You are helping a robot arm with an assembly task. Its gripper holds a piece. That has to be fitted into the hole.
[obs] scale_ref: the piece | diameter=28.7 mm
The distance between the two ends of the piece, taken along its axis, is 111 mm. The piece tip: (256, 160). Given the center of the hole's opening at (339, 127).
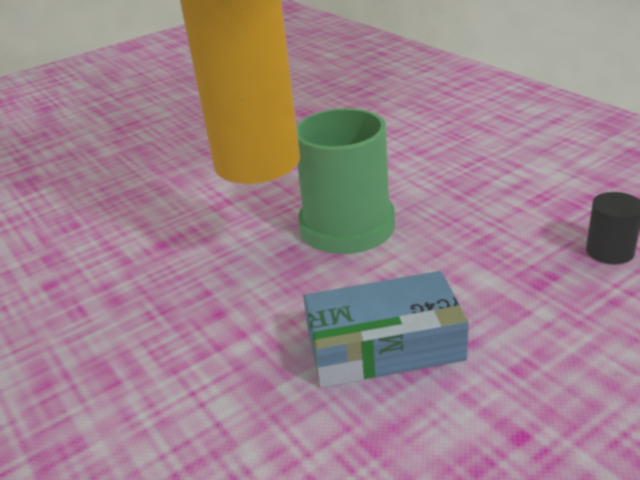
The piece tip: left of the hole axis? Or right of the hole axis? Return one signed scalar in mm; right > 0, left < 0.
-29.4
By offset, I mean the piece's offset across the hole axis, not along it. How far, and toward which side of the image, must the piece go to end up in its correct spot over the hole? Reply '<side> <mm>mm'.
right 29.4mm
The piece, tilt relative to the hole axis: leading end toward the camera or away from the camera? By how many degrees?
Away, 2°
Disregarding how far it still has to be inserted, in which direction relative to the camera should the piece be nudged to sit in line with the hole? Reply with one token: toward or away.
away
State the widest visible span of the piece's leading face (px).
87 px
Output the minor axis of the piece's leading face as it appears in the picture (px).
43 px
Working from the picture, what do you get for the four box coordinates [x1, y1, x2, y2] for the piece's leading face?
[214, 139, 299, 183]
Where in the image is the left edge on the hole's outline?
(298, 131)
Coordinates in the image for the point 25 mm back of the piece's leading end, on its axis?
(245, 91)
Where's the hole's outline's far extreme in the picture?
(335, 110)
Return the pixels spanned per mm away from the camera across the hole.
1.2
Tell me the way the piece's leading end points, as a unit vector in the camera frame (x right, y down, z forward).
[0.09, 0.80, 0.60]
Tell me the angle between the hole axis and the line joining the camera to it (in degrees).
65°
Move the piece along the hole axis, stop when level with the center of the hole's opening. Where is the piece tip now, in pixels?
(257, 162)
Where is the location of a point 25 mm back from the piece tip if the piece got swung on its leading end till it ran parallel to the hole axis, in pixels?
(245, 89)
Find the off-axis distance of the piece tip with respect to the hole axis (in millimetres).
35.4 mm
